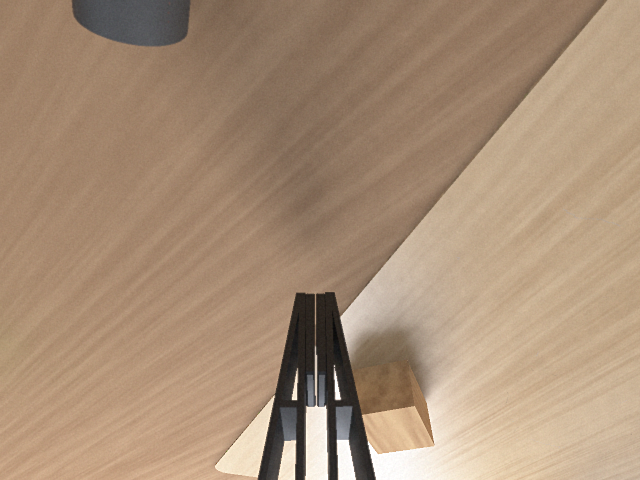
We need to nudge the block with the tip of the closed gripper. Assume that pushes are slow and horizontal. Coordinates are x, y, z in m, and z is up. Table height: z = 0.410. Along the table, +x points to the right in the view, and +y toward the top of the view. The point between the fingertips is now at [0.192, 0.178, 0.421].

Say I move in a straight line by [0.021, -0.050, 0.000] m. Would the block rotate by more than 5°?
No
